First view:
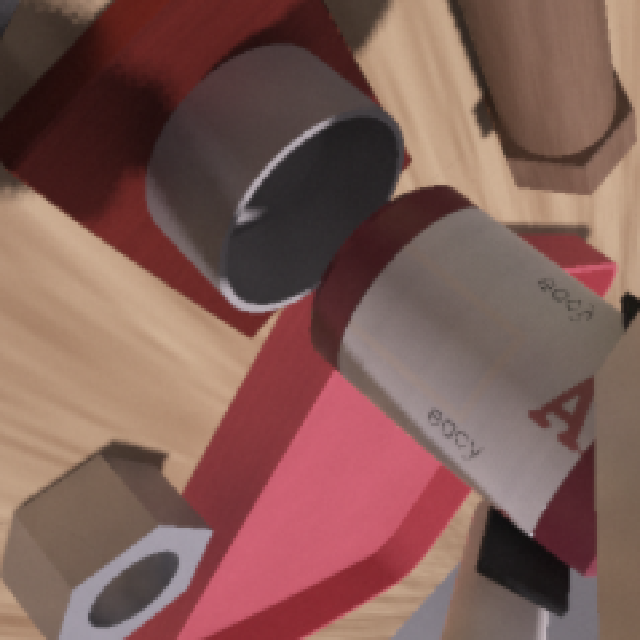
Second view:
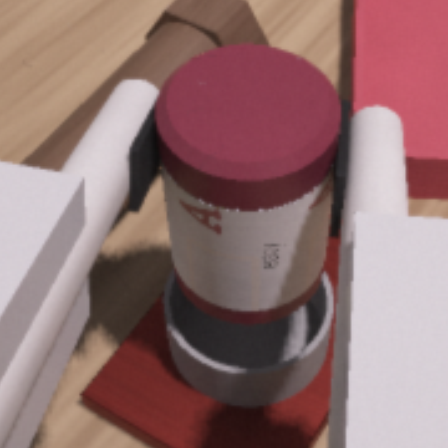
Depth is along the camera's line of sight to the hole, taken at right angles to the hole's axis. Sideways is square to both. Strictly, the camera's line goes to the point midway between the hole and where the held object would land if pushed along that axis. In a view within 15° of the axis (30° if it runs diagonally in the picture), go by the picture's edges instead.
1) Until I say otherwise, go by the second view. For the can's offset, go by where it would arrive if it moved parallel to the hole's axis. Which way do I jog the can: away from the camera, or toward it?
toward
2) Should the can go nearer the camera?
Yes
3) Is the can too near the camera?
No
